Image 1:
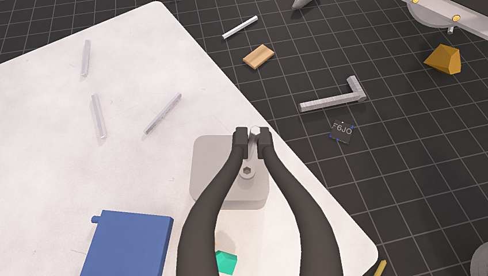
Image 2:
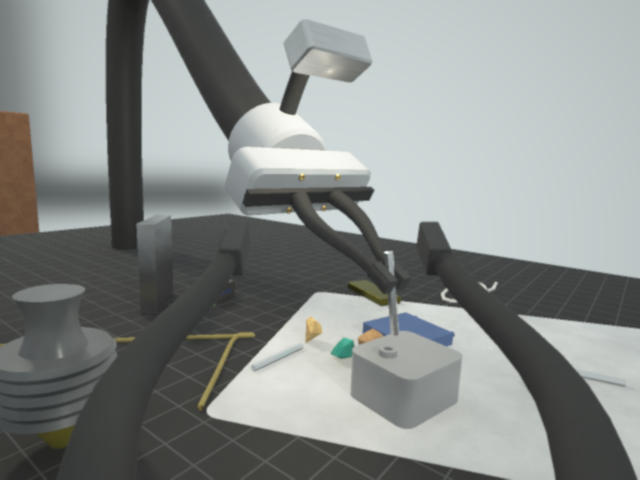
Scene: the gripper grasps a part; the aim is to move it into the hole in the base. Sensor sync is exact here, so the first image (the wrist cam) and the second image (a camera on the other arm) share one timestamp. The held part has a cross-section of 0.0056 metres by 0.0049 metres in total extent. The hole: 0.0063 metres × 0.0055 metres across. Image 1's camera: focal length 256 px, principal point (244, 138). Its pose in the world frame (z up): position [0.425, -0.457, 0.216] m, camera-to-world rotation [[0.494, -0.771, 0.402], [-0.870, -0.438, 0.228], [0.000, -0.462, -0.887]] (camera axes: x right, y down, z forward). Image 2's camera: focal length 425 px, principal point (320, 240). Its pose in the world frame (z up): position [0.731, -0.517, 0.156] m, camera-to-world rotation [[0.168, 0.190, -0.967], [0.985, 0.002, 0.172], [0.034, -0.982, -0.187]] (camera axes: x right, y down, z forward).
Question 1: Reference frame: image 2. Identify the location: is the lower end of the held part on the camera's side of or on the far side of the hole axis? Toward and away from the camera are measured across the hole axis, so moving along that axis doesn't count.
Camera's side
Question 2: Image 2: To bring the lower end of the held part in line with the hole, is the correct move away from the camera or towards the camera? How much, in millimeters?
3.3 mm away
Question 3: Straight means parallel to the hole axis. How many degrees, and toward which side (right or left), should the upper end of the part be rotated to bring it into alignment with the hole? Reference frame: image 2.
8° to the right
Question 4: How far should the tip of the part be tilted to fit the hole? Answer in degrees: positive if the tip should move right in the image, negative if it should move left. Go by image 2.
-8°
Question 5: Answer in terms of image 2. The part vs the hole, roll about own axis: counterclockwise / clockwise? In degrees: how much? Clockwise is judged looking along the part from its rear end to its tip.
Hard to tell from this view: probably between 15° clockwise and 17° counterclockwise. I'd look again from closer, or from another side.
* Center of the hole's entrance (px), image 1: (247, 170)
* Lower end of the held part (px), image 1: (247, 158)
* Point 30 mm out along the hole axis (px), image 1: (247, 153)
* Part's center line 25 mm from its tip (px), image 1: (250, 147)
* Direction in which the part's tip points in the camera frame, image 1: [-0.07, 0.35, 0.94]
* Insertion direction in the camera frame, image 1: [0.00, 0.46, 0.89]
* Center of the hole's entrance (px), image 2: (388, 348)
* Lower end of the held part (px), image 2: (394, 334)
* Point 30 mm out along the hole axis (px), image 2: (391, 304)
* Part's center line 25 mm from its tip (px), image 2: (392, 296)
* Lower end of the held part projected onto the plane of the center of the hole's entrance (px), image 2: (393, 351)
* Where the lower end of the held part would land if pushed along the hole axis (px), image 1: (247, 164)
